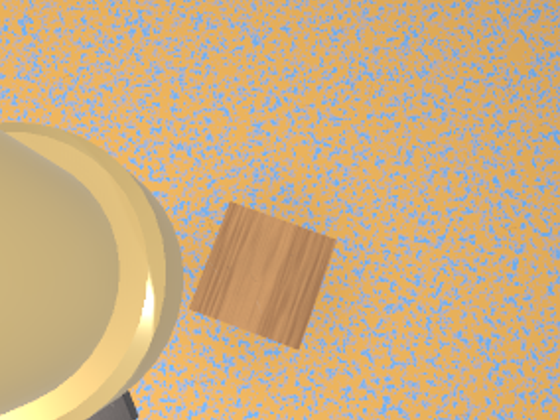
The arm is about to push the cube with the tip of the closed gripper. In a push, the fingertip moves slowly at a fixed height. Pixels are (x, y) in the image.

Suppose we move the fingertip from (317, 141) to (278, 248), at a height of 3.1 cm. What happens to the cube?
It slides along with almost no turn.
